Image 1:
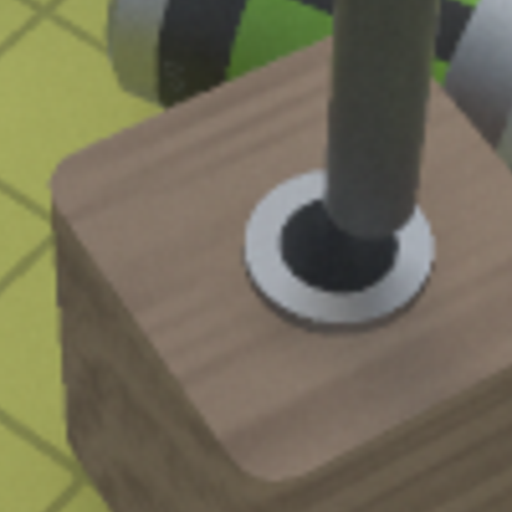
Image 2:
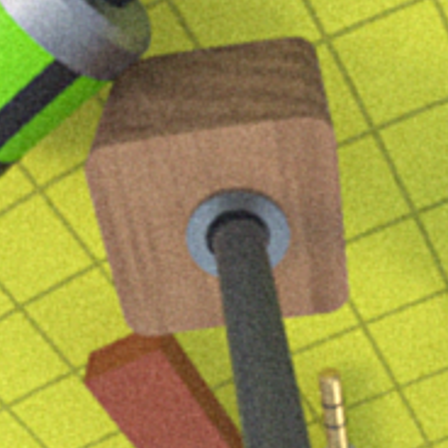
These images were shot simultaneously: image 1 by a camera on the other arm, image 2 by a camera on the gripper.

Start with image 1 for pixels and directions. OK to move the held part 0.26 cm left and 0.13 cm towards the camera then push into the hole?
Not yet. Swing the held part's back end 7 degrees away from the camera, pivoting on its tip. Then make that move, and slide it straight in.
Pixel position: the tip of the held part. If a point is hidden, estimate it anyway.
(370,201)
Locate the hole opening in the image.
(339,244)
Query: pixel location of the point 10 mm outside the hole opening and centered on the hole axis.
(343,182)
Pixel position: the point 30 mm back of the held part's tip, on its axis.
(385,26)
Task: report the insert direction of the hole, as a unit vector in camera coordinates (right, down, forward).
[-0.07, 0.64, 0.76]
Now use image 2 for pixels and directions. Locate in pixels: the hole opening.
(237,237)
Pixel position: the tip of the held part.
(238,239)
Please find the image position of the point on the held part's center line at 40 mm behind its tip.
(268,398)
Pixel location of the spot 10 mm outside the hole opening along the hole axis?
(237,267)
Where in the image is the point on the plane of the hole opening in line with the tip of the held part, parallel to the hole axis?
(238,223)
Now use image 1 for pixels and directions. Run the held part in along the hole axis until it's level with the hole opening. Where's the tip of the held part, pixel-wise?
(366,236)
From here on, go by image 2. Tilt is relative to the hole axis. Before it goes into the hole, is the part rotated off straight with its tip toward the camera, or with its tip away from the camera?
It's rotated with its tip toward the camera.
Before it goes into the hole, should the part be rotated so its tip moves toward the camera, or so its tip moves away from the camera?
It should be rotated so its tip moves away from the camera.
